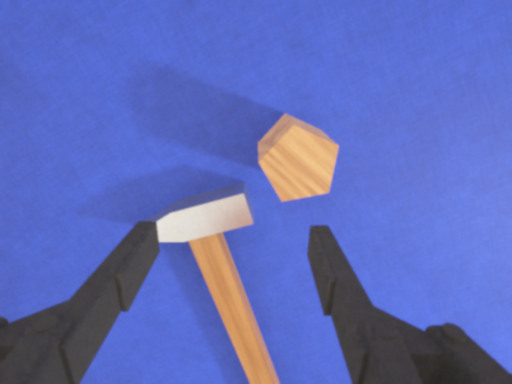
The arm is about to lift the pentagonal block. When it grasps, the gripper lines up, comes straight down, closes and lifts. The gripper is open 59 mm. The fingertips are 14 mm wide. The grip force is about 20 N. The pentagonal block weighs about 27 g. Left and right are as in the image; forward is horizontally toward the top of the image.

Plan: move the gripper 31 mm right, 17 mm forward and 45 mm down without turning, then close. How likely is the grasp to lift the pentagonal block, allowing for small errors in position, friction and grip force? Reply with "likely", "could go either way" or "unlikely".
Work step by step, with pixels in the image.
Open fingertips: (240, 163) and (355, 166)
Their height above the table: 38 mm
Way in: clear.
The fingers overlap it by 5 mm from their tips.
Width at the pads: 37 mm
Once gripped, the pads press on it head-on.
Weight: about 27 g
Center of mass: (295, 155), 2 mm horizontally from the middle of where it's gripped
The pads can hold that.
Answer: likely
